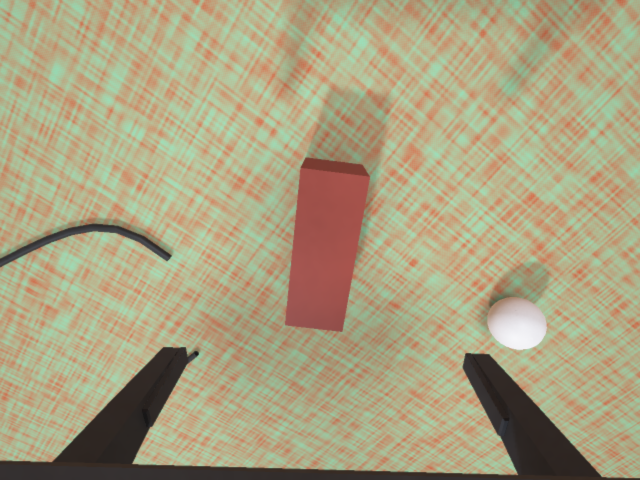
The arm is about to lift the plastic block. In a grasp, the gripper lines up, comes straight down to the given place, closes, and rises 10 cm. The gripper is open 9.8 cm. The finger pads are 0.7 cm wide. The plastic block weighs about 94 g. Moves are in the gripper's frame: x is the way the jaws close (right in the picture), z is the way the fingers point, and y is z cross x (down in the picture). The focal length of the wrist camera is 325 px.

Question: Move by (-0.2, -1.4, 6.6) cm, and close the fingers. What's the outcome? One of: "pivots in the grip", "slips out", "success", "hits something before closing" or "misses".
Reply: success

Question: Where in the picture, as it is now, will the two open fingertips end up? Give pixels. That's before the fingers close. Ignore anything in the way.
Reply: (230, 247) and (415, 250)

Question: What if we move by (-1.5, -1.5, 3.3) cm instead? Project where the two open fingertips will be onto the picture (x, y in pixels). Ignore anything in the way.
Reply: (178, 274) and (404, 278)

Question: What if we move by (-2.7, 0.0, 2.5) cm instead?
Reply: (148, 312) and (375, 316)

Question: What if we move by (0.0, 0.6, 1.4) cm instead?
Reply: (204, 341) and (447, 346)

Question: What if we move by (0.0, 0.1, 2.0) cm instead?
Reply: (207, 321) and (444, 325)

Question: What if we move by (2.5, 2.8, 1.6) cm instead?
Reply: (268, 381) and (496, 386)

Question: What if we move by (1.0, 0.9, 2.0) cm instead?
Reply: (233, 338) and (465, 343)

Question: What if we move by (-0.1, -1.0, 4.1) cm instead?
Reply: (218, 275) and (429, 278)
